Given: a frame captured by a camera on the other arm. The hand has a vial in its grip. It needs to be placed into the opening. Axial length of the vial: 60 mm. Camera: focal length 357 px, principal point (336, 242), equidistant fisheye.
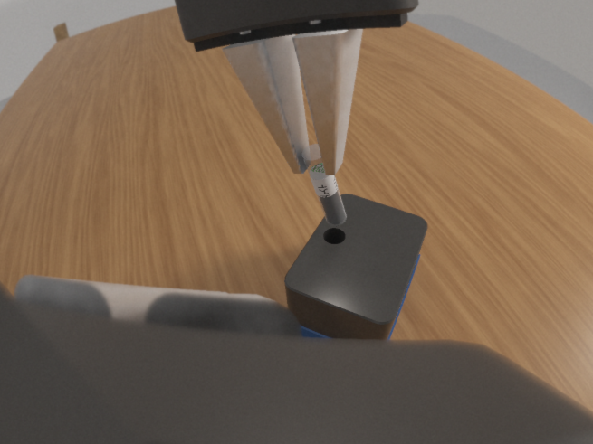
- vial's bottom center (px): (336, 218)
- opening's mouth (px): (334, 235)
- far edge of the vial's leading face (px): (336, 211)
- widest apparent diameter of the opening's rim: 22 px
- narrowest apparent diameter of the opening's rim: 16 px
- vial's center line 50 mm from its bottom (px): (318, 164)
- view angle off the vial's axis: 39°
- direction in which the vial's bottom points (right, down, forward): [0.20, 0.55, 0.81]
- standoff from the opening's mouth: 8.3 mm
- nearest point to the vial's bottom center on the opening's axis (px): (334, 227)
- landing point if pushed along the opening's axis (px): (336, 227)
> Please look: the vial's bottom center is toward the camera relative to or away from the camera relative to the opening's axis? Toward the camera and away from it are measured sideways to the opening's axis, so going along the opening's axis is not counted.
away
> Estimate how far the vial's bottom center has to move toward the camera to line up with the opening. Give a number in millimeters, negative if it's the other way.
7.7
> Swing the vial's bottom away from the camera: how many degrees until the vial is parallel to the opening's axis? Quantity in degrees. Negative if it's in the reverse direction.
-8
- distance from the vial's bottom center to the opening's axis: 7.8 mm
